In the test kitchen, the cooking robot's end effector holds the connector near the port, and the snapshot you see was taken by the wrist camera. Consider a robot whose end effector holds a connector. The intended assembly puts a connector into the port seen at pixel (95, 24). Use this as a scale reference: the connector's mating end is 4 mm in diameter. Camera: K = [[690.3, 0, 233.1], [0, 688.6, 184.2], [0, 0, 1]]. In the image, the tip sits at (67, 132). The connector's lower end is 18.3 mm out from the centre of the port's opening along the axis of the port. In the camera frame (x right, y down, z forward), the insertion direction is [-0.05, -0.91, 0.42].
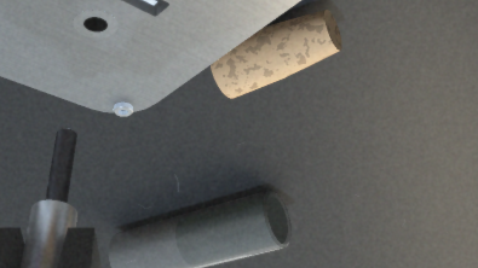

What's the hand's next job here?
Tilt the connector's rear end 4.6° right and 6.8° away from the camera, pivoting on its tip. Shift the connector 4.4 mm right and 10.9 mm toward the camera. Then guide it straight in.
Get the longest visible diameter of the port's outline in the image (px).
24
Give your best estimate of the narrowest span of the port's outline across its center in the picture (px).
15
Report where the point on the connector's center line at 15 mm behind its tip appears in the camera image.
(56, 197)
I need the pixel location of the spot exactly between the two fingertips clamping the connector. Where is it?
(49, 250)
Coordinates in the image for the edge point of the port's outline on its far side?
(95, 31)
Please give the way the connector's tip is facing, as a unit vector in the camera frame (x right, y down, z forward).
[0.00, -0.84, 0.54]
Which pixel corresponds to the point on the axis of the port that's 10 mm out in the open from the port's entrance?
(94, 67)
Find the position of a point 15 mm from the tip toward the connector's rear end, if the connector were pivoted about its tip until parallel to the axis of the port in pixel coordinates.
(63, 202)
